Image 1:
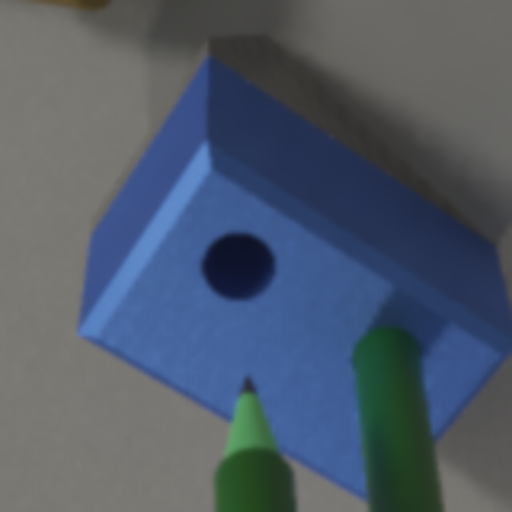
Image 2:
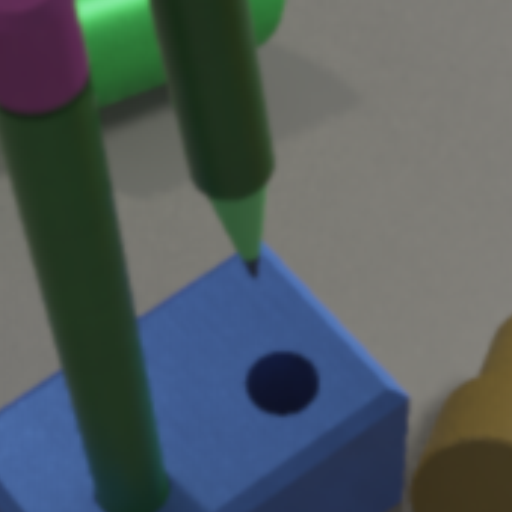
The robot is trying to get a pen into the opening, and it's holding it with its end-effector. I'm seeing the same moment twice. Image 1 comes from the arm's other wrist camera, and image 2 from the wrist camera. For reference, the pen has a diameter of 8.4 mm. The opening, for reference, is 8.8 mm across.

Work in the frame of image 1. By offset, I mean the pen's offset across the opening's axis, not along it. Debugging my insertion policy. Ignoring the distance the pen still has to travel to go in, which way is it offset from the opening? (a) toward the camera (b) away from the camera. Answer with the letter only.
b

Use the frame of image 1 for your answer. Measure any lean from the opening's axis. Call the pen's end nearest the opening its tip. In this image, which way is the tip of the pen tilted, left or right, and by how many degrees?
Left, 2 degrees

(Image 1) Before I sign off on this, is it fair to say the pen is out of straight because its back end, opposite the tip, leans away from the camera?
Yes

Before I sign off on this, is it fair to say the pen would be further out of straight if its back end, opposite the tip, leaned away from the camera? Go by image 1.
Yes

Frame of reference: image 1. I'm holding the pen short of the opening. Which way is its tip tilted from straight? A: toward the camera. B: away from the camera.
A

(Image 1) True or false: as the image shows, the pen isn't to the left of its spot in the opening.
True

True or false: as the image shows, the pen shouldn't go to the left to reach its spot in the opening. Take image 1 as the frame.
False

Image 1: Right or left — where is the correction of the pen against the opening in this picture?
Left
